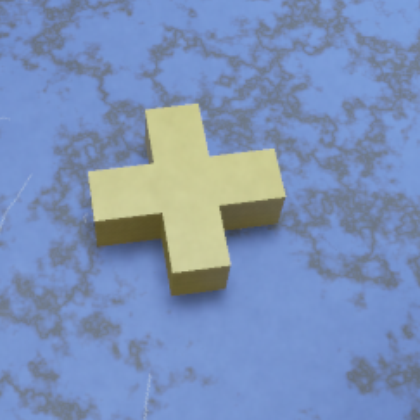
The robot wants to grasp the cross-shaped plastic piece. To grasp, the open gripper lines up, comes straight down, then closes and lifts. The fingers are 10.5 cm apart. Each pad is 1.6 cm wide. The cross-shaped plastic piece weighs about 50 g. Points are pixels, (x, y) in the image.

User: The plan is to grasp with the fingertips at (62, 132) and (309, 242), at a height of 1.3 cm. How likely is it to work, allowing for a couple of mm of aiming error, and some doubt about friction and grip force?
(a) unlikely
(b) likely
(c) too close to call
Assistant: b
